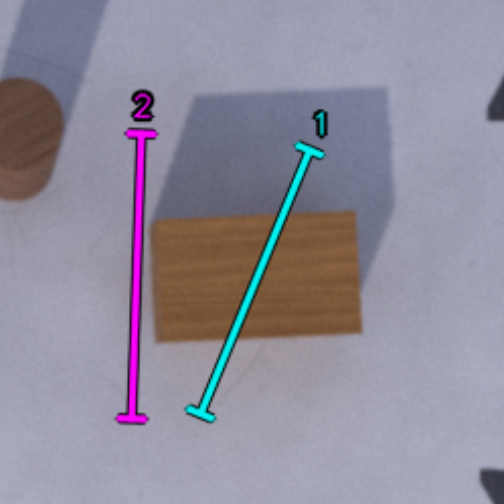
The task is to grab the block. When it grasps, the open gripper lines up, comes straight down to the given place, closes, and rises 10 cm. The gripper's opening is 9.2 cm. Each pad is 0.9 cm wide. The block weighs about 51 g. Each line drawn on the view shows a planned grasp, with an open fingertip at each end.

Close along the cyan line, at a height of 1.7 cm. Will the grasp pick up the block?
Yes
